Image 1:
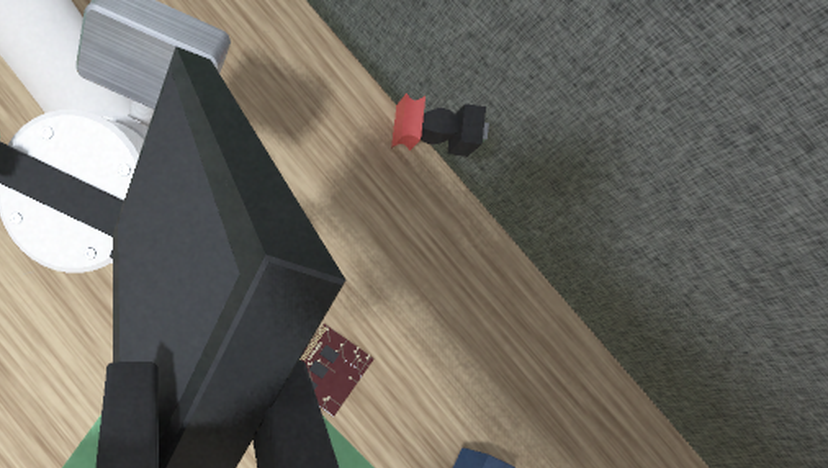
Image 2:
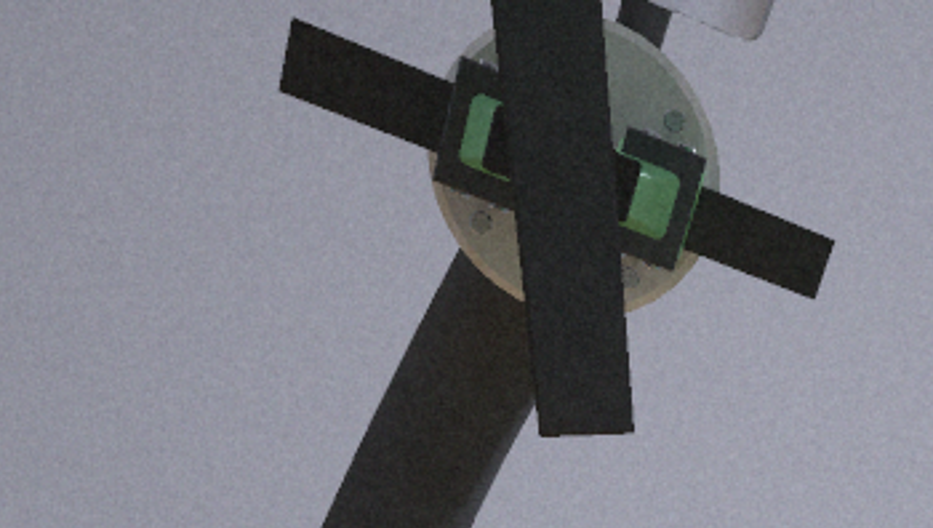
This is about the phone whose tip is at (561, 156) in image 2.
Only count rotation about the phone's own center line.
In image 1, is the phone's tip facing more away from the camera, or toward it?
away
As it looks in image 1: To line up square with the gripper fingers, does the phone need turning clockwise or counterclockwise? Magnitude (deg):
counterclockwise, 21°
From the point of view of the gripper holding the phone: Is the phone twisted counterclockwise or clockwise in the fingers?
clockwise
